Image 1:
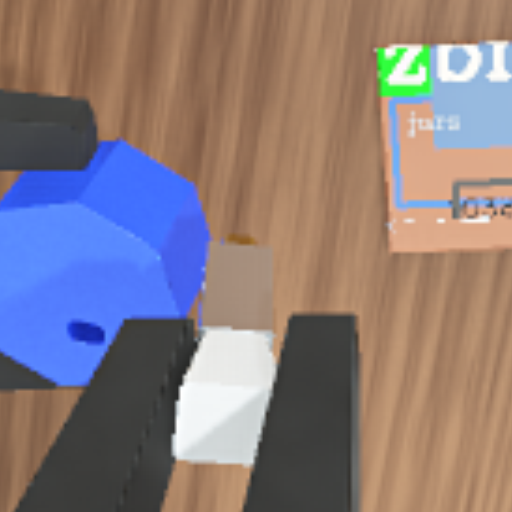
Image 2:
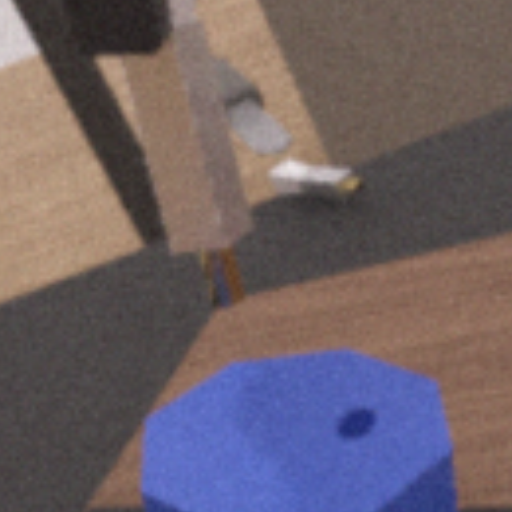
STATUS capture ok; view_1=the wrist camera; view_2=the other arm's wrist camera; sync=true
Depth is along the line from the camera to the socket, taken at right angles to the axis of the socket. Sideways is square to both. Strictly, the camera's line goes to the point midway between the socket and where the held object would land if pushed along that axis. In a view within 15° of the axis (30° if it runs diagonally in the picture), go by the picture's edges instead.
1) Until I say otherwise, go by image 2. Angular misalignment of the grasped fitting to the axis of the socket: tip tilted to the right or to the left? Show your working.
Tip at (229, 302)
20 mm back along its center line: (179, 104)
If it were straight, that would be at (196, 115)
The difference has a component of 17.4 px to the left
At about 10.97 px/mm, that's 17.4 / 10.97 = 1.6 mm
Its tail end leans asin(1.6 / 20) = 5° that way, so its tip points to the right
So: Right
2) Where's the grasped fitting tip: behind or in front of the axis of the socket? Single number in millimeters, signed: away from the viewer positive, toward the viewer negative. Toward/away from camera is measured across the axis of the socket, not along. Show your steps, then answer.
Image 2: tip at (229, 302), socket at (356, 422)
Image 1: tip at (239, 244), socket at (85, 333)
Let g be the gap along the axis, d the offset away from image 2's camera, and s the offset to the right in image 2
s ≈ -9.8 mm
In image 2 it looks 13.5 mm out along the axis: 0.83 g + 0.56 d + 0.03 s = 13.5
In image 1 it looks -17.2 mm out along the axis: 0.66 g - 0.52 d + 0.54 s = -17.2
Solving: g = 0.6 mm, d = 23.7 mm
So: +23.7
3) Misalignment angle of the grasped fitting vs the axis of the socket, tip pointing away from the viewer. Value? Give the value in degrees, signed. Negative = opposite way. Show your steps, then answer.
If it were straight, the grasped fitting would be seen about 61° from end-on
It's seen about 76° from end-on
Its tail end leans 76 - 61 = 15° away from the viewer, so its tip points toward the viewer
So: -15
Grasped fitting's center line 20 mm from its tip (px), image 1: (235, 322)
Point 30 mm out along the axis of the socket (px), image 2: (314, 104)
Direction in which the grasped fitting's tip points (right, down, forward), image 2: [0.16, 0.92, 0.35]
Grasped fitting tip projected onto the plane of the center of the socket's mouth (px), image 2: (230, 308)
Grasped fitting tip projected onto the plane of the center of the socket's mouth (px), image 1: (240, 241)
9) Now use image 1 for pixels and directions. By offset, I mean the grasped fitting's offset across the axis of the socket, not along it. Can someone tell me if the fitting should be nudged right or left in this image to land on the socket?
It should be nudged left.
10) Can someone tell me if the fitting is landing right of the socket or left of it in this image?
It's landing right of it.
